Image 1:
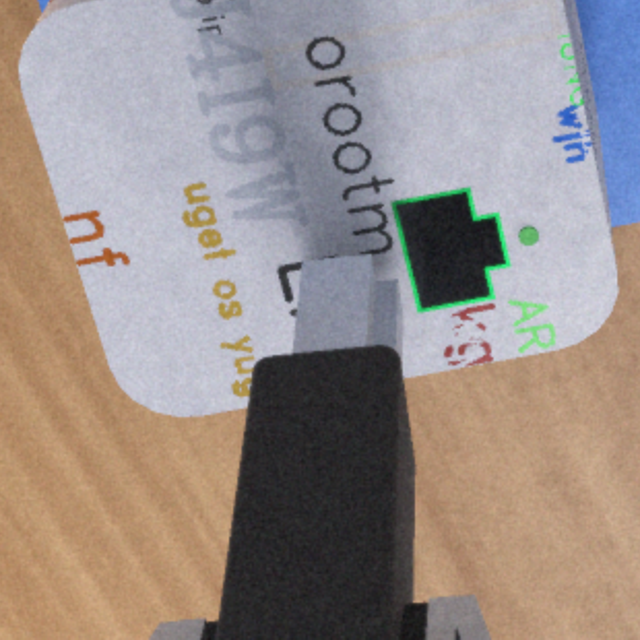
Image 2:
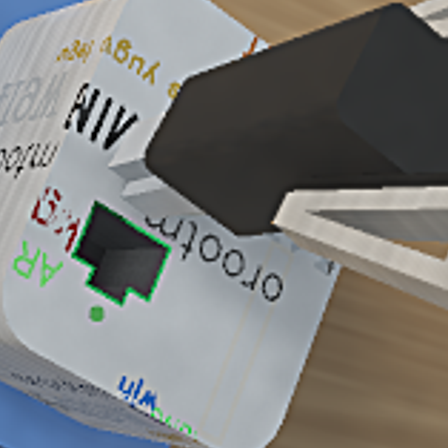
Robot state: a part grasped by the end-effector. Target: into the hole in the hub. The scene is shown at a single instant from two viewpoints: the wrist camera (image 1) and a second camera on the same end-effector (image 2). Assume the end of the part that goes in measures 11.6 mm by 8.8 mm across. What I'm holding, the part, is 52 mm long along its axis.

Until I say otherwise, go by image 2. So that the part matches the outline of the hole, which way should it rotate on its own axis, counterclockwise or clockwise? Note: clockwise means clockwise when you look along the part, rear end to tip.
counterclockwise
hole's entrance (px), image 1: [443, 250]
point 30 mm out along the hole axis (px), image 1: [434, 449]
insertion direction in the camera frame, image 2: [-0.50, 0.03, 0.87]
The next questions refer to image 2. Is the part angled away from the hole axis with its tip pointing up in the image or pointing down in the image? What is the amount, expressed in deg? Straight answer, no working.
down, 3°
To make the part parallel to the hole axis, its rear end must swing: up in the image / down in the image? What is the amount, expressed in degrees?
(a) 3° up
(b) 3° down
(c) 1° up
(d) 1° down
b
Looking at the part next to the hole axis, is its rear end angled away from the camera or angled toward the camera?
toward
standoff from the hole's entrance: 3.0 mm
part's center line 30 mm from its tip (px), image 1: [326, 550]
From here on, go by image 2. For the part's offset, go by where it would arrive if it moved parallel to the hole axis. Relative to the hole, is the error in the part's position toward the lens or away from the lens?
Away from the lens
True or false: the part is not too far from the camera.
False
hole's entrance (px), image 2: [122, 252]
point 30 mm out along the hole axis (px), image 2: [274, 251]
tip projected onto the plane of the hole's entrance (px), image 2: [142, 173]
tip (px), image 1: [344, 302]
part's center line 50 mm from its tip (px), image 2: [409, 110]
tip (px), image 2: [155, 172]
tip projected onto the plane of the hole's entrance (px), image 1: [346, 285]
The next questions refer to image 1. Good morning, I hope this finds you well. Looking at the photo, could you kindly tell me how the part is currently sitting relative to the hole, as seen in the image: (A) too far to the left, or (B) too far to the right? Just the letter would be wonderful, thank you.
A
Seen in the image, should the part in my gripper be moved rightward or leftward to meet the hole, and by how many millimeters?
Rightward, 9.2 mm
